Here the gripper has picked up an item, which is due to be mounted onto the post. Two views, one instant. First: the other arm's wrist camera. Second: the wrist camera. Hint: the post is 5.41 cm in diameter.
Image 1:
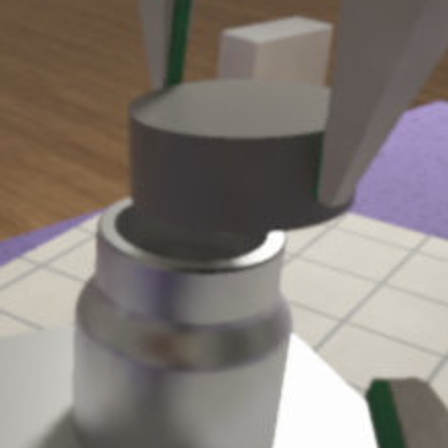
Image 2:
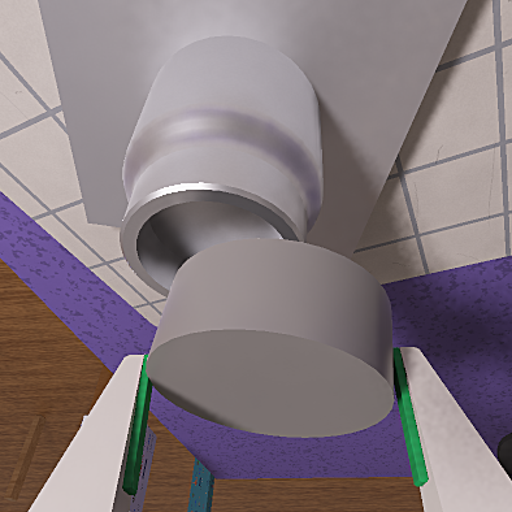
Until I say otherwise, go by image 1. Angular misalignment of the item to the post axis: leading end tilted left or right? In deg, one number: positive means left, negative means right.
-5
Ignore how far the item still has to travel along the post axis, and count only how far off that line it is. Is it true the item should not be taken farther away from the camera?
No
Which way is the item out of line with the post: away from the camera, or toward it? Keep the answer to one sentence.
It is out of line toward the camera.
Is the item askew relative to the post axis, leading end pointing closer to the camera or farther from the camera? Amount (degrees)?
3° closer
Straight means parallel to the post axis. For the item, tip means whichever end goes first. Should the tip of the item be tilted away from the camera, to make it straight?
Yes
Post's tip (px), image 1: [191, 226]
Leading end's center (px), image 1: [240, 193]
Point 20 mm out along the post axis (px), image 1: [197, 160]
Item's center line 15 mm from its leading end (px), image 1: [241, 137]
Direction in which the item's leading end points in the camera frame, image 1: [0.04, 0.91, 0.40]
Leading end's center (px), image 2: [279, 312]
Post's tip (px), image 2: [213, 259]
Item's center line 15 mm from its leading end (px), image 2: [272, 362]
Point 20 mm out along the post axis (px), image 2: [204, 316]
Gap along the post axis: 18 mm
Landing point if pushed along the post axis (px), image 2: [281, 261]
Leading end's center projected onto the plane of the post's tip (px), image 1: [233, 254]
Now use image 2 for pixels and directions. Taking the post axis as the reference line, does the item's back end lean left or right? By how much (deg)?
5° left
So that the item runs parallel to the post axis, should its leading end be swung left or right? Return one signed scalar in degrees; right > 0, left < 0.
-5
